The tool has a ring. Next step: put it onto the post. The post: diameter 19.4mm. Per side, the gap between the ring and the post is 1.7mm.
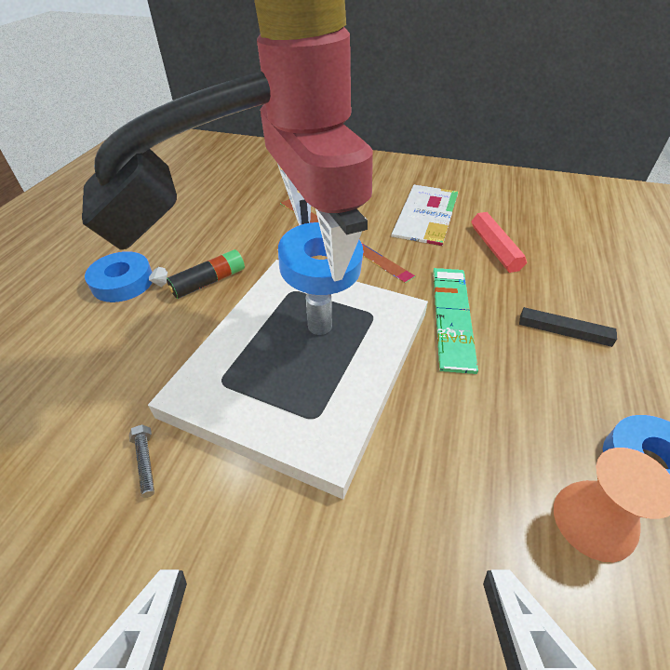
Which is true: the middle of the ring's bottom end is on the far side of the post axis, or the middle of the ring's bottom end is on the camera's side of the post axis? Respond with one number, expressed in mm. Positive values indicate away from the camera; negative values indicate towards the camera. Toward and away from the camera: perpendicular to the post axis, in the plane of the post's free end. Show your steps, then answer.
Lower end at [320, 266], post at [318, 295]
Gap along the axis ≈ 28.9 mm
Pushed straight on, it lands at [321, 297]
Its miss has a component of 2.6 px towards the camera
Scale that way ≈ 0.89 px/mm
Offset = 2.6 / 0.89 = 2.9 mm
So: -2.9
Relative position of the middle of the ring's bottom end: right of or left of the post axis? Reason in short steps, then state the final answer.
Lower end at [320, 266], post at [318, 295]
Gap along the axis ≈ 28.9 mm
Pushed straight on, it lands at [321, 297]
Its miss has a component of 2.8 px right
Scale that way ≈ 1.35 px/mm
Offset = 2.8 / 1.35 = 2.1 mm
So: right
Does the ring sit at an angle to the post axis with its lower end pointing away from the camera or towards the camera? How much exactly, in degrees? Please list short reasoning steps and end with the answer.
Lower end at [320, 266]
10 mm back along its center line: [320, 255]
If it were straight, that would be at [319, 254]
The difference has a component of 0.7 px towards the camera
At about 0.88 px/mm, that's 0.7 / 0.88 = 0.8 mm
Its back end leans asin(0.8 / 10) = 5° that way, so its lower end points away from the camera
So: away, 5 deg
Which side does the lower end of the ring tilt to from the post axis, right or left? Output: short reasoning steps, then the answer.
Lower end at [320, 266]
10 mm back along its center line: [320, 255]
If it were straight, that would be at [319, 254]
The difference has a component of 0.8 px right
At about 1.48 px/mm, that's 0.8 / 1.48 = 0.5 mm
Its back end leans asin(0.5 / 10) = 3° that way, so its lower end points left
So: left
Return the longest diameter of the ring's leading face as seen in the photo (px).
82 px
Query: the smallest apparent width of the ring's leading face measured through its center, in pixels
55 px
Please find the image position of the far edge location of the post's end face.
[318, 288]
